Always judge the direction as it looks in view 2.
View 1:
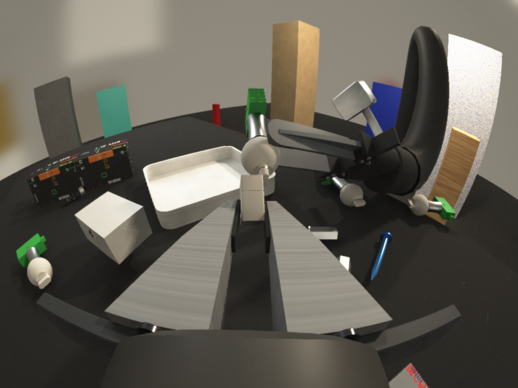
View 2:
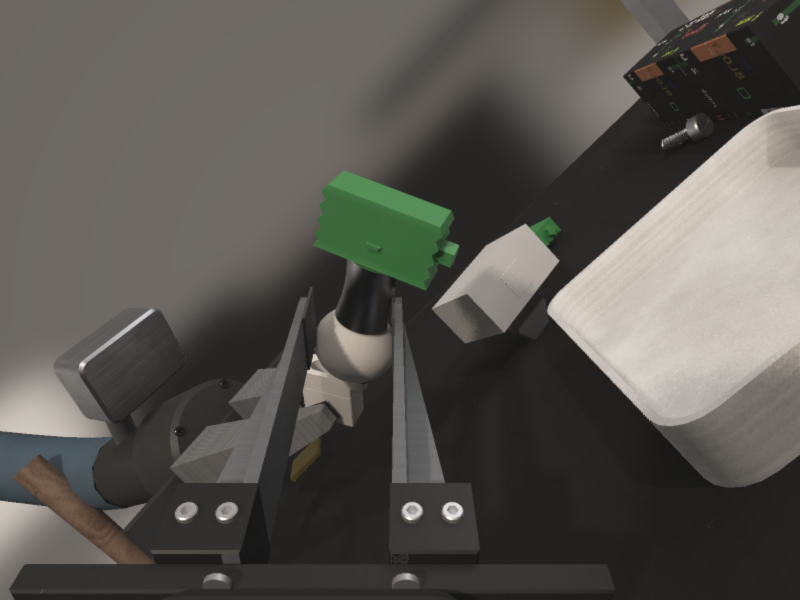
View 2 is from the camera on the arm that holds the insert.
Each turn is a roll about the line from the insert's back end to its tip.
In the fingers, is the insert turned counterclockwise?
No
